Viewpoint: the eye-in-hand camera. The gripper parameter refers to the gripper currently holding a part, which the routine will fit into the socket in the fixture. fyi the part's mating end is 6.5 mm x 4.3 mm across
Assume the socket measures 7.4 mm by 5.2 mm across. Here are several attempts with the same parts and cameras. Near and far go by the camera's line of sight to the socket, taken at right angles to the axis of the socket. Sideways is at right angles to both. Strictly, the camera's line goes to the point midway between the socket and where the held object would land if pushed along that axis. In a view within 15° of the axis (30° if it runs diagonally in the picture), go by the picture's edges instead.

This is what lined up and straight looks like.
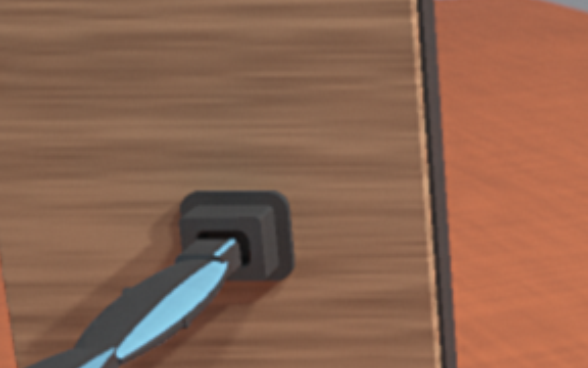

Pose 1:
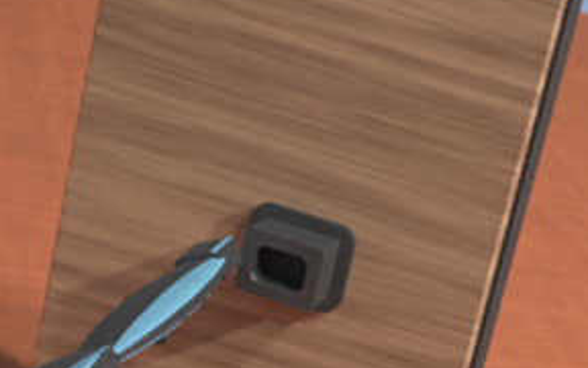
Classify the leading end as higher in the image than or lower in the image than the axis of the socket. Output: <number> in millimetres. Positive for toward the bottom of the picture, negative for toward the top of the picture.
-6.4

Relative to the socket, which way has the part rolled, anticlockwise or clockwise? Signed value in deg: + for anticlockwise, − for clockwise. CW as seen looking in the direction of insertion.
29

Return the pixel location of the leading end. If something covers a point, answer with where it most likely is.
(219, 252)

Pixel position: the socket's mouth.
(278, 269)

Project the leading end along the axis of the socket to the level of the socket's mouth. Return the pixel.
(220, 252)

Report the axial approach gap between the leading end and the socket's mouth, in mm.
0.4

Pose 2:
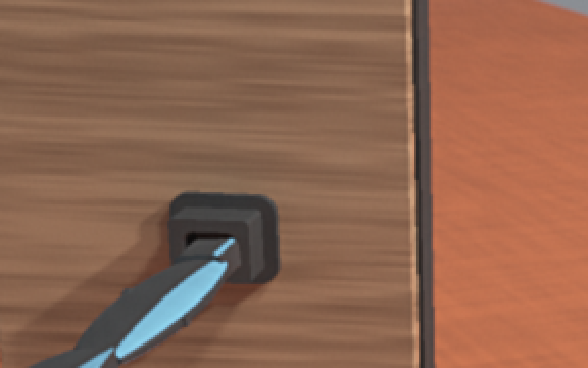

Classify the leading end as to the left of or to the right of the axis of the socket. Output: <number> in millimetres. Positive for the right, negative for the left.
3.2

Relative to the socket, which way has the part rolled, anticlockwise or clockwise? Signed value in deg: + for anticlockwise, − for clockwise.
4

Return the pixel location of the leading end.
(219, 252)

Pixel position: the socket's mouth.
(209, 251)

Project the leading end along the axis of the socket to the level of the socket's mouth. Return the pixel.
(230, 242)

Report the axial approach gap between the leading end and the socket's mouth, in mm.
5.3

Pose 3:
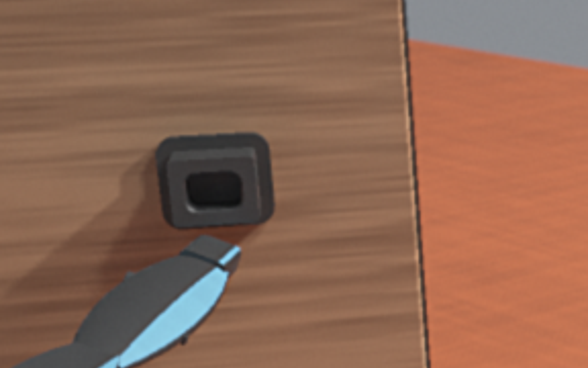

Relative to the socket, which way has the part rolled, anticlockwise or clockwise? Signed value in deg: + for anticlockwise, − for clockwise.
-22

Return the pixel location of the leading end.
(219, 252)

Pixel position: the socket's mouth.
(213, 191)

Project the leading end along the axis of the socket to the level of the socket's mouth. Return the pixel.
(219, 251)

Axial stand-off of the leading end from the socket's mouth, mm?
Hard to tell from nearly end-on: roughly 0 to 17 mm. A side view would settle it.

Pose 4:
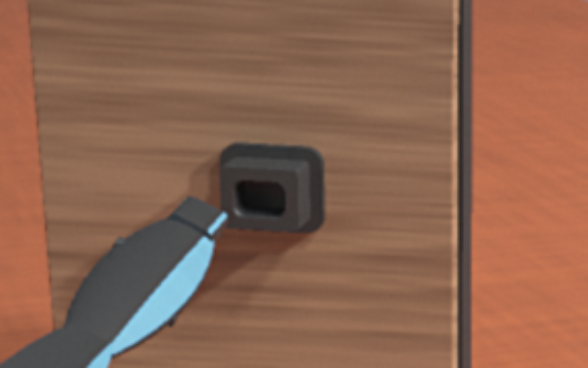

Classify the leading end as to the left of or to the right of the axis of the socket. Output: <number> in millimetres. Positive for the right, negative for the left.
-3.0

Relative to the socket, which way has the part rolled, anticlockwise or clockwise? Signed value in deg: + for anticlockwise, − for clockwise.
-28

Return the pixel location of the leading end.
(204, 215)

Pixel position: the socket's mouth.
(259, 199)

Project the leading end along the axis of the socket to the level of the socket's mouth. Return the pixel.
(238, 188)

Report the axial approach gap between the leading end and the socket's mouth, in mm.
15.5

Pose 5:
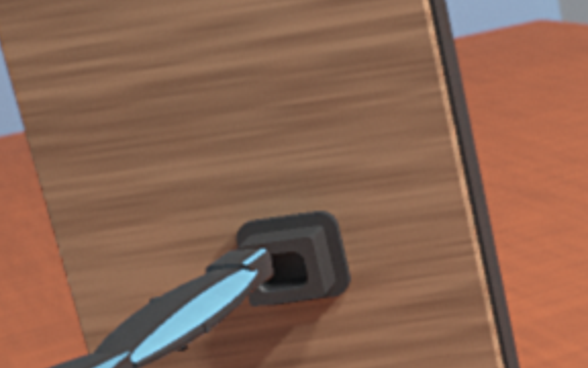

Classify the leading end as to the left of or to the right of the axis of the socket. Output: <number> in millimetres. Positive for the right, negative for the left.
-0.4

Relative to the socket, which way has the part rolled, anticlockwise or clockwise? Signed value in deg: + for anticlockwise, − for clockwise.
-5

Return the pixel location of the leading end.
(251, 262)

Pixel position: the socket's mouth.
(280, 272)

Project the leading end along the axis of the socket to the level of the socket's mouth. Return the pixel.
(275, 240)

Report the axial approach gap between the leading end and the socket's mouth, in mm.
11.6

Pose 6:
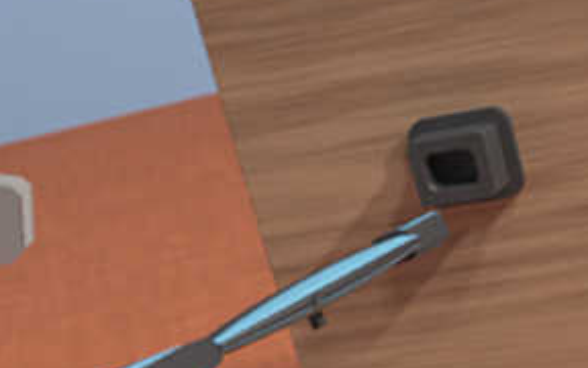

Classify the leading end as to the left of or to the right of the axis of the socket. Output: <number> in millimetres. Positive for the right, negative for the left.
1.0

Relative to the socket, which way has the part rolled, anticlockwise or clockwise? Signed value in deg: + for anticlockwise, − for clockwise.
13

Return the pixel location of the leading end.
(430, 228)

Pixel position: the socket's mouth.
(451, 170)

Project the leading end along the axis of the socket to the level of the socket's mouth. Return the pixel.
(459, 203)

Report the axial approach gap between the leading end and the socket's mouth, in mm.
12.5

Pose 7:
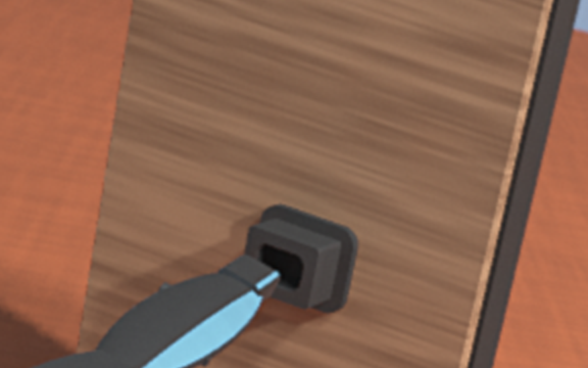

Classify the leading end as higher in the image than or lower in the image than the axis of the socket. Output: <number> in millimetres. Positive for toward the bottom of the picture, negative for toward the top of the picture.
0.0

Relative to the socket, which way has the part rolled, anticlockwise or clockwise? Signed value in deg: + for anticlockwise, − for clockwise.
-16

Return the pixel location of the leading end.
(257, 274)

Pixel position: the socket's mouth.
(278, 267)

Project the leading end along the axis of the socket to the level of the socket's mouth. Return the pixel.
(278, 267)

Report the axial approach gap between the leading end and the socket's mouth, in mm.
5.5
